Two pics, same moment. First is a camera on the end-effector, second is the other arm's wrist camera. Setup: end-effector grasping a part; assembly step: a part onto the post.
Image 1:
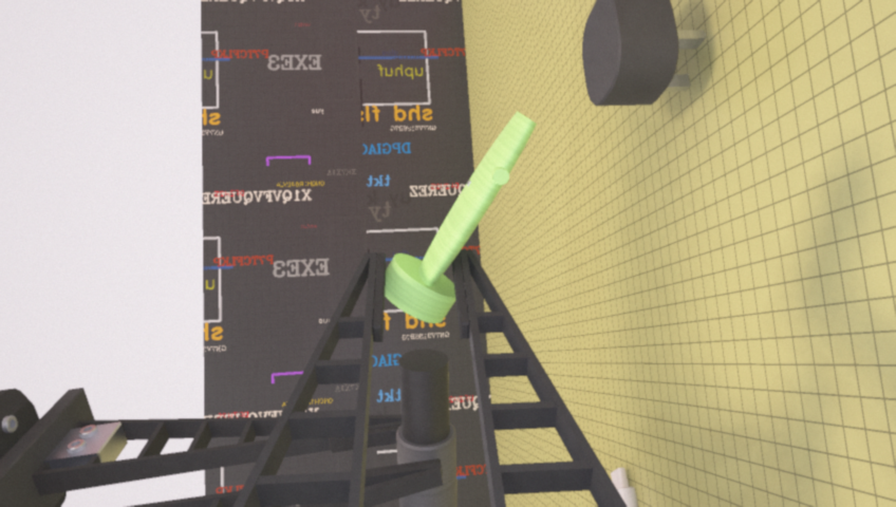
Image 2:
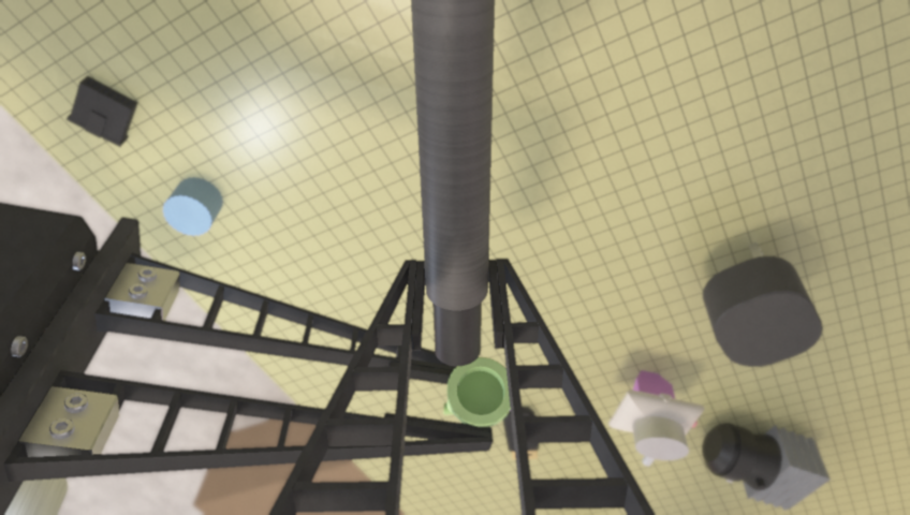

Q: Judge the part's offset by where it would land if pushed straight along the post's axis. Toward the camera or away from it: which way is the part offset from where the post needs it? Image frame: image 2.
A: Toward
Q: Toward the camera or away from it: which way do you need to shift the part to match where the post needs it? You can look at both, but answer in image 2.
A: Away
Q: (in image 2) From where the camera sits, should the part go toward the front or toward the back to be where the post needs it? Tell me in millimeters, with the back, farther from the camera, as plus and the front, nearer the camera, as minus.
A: +2.8 mm
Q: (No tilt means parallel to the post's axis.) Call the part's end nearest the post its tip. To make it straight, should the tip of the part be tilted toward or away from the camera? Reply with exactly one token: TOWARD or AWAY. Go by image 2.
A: AWAY
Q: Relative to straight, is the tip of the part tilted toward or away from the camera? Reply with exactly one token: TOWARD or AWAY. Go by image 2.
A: TOWARD
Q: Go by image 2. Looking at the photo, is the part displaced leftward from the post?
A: No
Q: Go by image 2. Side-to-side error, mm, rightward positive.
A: 6.7 mm
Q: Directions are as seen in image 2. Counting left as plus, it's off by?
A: -6.7 mm
